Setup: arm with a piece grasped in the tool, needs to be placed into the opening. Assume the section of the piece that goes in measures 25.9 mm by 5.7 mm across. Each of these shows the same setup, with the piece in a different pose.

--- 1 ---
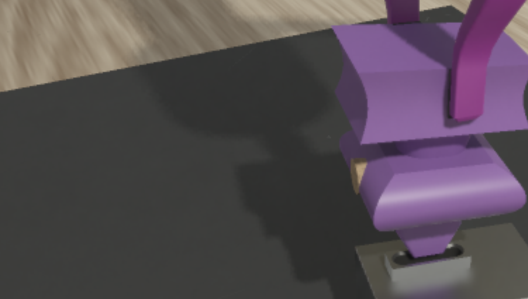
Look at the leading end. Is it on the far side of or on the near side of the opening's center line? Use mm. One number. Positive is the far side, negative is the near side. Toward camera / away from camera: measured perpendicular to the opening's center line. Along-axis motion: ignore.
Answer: 0.5

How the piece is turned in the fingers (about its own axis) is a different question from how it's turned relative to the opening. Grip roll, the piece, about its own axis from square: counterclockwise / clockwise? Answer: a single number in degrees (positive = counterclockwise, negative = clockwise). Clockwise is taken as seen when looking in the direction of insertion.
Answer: -10

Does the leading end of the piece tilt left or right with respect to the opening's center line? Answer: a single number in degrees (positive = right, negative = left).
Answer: 0

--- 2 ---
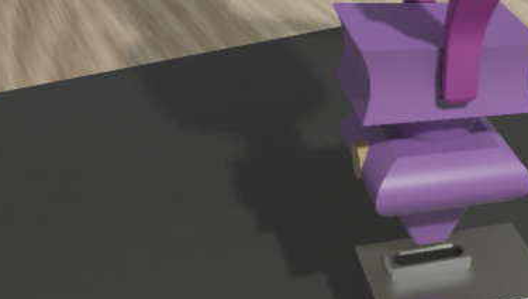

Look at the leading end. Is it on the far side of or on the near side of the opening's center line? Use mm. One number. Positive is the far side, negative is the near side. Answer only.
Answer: -2.6

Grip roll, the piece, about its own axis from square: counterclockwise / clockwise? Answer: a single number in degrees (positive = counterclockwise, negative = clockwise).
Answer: 0

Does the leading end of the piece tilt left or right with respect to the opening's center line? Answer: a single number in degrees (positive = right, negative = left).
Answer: 0

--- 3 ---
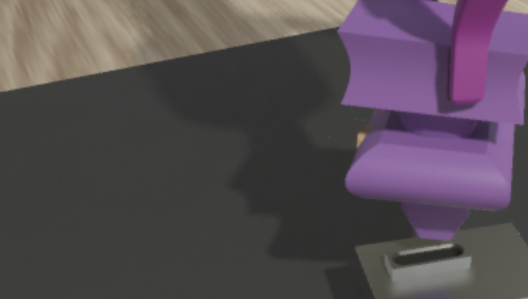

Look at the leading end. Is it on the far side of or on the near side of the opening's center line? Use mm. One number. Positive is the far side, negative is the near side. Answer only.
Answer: 0.6

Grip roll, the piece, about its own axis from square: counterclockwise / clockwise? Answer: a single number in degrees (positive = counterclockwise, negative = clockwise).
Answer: -24

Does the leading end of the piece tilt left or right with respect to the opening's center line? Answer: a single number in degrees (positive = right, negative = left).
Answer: 0

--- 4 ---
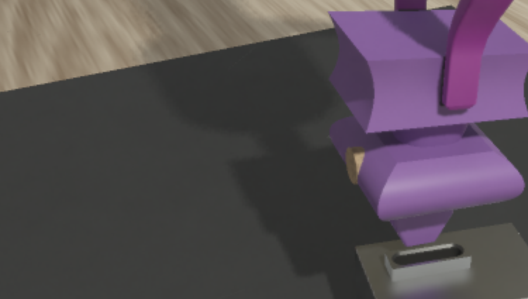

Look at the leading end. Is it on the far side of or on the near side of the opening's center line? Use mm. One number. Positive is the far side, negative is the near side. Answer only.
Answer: 2.6

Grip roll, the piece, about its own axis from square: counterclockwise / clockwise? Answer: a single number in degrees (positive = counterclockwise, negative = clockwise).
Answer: 0

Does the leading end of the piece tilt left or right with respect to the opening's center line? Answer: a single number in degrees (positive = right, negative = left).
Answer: -2

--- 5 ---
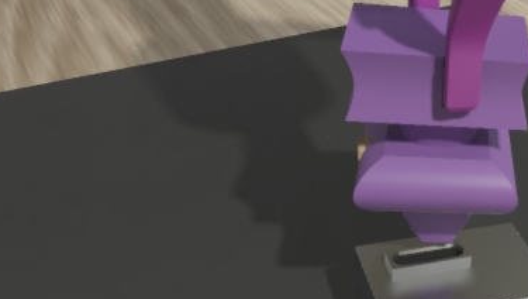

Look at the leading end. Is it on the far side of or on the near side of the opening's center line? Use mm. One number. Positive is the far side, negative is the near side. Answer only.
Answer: 2.2

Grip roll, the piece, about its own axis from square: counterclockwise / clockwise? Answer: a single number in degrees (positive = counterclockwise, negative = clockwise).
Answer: -16

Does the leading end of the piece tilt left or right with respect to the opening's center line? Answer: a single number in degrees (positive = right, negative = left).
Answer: 1

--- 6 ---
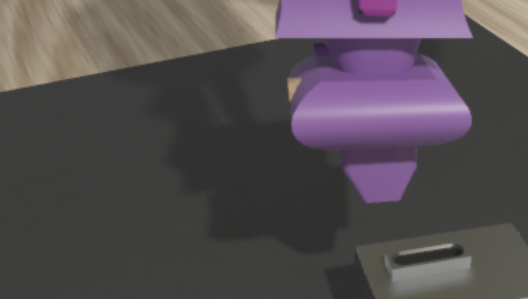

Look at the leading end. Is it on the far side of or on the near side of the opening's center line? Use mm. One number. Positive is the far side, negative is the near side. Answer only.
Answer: -4.8

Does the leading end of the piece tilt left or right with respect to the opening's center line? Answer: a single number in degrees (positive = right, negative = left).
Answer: 3

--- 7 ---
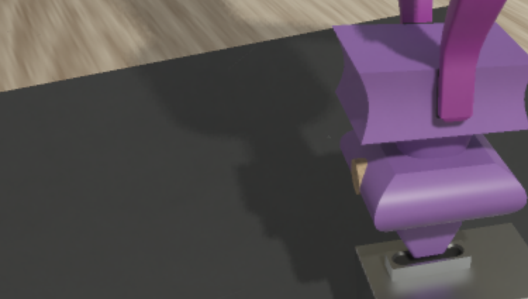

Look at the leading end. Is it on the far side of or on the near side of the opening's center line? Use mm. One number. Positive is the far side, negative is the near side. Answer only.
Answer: 0.0

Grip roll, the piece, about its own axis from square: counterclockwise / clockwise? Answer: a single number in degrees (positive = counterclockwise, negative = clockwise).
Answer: 0

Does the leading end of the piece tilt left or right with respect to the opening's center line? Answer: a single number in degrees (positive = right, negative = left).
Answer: 0

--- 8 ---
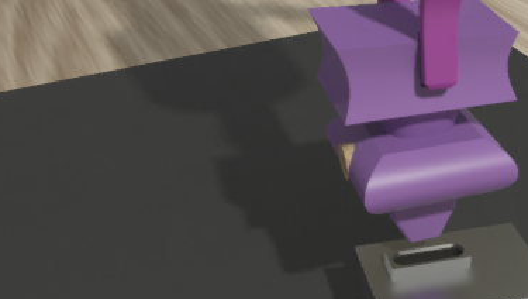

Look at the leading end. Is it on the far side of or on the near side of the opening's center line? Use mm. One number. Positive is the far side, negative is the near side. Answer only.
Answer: 1.3

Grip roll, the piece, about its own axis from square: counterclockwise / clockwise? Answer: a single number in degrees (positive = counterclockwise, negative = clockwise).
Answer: 0

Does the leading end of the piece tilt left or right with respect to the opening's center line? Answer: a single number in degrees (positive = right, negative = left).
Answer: 4
